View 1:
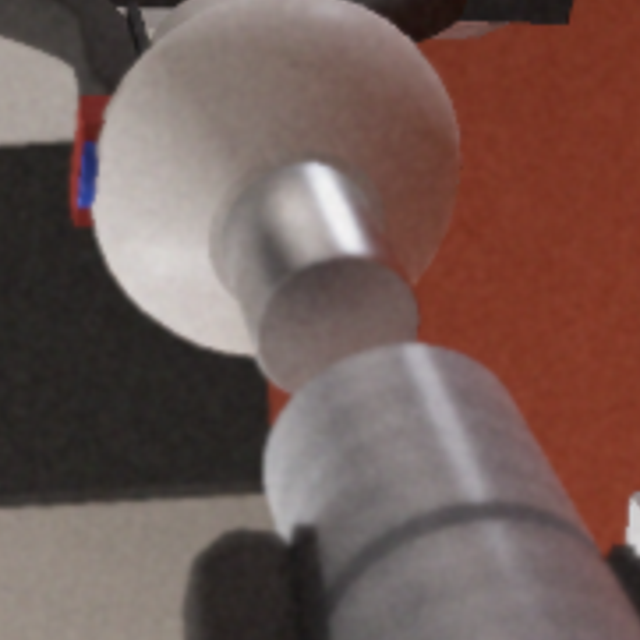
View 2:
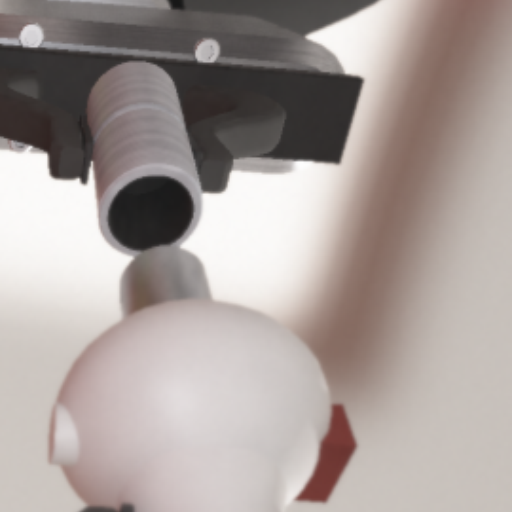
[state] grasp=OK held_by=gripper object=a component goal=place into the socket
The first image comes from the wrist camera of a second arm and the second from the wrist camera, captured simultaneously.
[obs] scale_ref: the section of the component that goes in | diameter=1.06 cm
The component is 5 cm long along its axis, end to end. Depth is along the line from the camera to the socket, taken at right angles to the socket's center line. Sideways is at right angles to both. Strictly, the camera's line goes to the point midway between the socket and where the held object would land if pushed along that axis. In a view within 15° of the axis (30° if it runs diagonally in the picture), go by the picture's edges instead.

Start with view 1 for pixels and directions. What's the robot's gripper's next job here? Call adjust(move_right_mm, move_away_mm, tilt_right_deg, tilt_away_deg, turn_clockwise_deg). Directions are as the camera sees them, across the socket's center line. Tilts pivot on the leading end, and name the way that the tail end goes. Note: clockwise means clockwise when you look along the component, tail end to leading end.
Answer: adjust(0.0, 0.0, 0, 0, 0)
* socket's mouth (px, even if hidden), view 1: (390, 454)
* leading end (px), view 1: (337, 331)
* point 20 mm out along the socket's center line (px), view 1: (323, 298)
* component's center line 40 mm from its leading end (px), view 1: (244, 114)
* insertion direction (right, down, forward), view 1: [0.01, 0.55, -0.84]
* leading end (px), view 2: (162, 281)
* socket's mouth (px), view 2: (150, 214)
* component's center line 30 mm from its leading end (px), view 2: (192, 457)
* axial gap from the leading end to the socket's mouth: 1.52 cm
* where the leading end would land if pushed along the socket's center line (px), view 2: (150, 214)
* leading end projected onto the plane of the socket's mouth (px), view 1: (390, 454)
